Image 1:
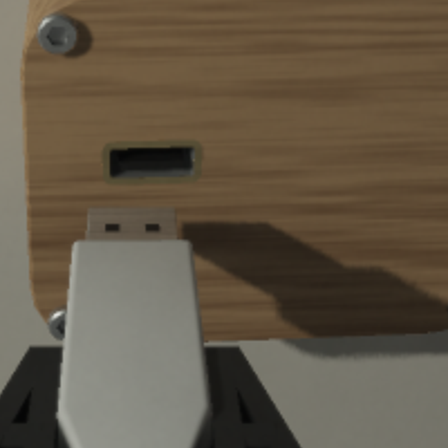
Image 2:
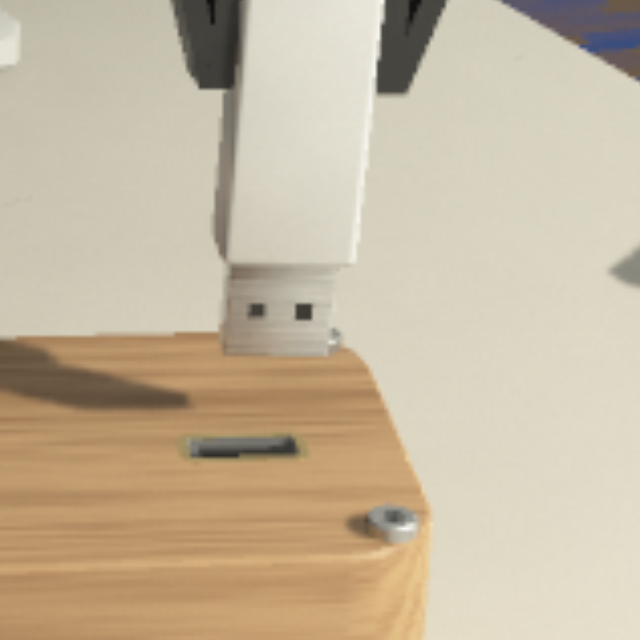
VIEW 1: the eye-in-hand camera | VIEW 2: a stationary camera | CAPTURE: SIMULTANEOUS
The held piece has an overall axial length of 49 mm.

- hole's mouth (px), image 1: (152, 162)
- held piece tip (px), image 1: (132, 220)
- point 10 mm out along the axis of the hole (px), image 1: (157, 196)
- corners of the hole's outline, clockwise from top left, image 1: (109, 148), (194, 146), (193, 175), (110, 178)
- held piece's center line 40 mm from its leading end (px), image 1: (134, 424)
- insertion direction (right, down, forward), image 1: [-0.06, -0.36, 0.93]
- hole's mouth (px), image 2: (242, 447)
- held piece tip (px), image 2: (272, 349)
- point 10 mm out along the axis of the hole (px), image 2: (245, 367)
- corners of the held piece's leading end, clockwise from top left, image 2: (217, 339), (321, 341), (328, 358), (222, 356)
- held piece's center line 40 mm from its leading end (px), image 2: (306, 9)
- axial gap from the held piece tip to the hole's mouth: 11 mm
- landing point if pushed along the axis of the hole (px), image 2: (269, 433)
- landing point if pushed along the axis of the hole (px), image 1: (128, 182)
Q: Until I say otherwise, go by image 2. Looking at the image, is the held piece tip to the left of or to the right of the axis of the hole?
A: right
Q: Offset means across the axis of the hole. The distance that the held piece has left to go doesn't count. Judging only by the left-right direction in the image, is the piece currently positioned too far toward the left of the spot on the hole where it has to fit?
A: No
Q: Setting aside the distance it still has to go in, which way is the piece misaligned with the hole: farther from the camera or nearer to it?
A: Farther
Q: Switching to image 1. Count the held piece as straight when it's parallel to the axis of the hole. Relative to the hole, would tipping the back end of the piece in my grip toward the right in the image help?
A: Yes
